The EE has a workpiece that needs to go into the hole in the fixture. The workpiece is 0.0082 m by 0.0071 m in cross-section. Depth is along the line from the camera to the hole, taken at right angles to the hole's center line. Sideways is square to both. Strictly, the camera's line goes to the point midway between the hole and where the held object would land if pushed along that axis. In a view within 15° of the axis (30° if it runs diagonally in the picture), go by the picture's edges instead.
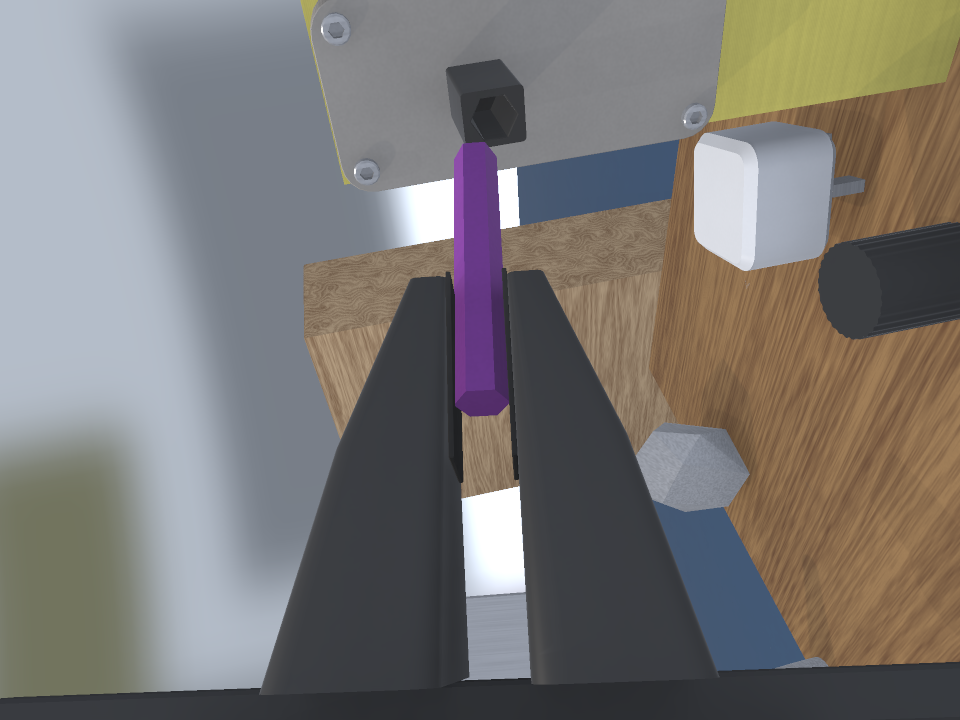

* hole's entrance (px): [494, 118]
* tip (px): [475, 158]
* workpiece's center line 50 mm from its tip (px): [481, 377]
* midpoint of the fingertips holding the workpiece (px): [479, 293]
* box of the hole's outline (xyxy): [472, 95, 516, 139]
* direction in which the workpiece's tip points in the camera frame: [-0.02, -0.82, 0.57]
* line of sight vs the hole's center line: 21 degrees
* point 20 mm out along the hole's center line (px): [516, 154]
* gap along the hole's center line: 10 mm
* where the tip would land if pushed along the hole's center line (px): [466, 140]

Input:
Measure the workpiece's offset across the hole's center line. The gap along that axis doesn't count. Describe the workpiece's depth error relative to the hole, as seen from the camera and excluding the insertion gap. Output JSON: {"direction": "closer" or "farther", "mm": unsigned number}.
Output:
{"direction": "farther", "mm": 1}

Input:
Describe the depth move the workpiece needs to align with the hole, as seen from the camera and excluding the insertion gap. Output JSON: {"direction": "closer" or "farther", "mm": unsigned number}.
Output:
{"direction": "closer", "mm": 1}

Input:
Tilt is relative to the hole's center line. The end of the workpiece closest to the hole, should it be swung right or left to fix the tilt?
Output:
It should be swung left.

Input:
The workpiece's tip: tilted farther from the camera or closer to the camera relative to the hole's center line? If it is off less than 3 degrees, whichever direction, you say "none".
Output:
closer

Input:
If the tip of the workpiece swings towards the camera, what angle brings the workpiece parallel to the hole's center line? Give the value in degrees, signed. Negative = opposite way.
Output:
-12

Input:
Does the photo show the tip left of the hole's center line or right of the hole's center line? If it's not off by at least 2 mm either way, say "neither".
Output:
left
